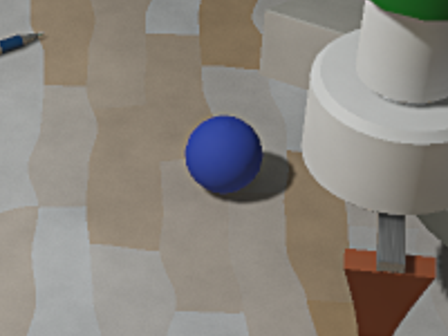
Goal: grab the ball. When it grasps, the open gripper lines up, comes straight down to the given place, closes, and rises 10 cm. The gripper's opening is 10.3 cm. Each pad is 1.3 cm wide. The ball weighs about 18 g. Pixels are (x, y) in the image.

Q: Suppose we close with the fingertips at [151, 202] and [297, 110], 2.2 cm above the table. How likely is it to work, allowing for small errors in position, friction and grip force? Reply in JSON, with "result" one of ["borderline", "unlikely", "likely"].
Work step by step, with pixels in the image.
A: Way in: clear.
The fingers overlap it by 1.7 cm from their tips.
Width at the pads: 3.7 cm
Once gripped, the pads press on it about 10° from head-on.
Weight: about 18 g
Center of mass: [223, 154], 0.3 cm horizontally from the middle of where it's gripped
The pads can hold that.
Answer: {"result": "likely"}
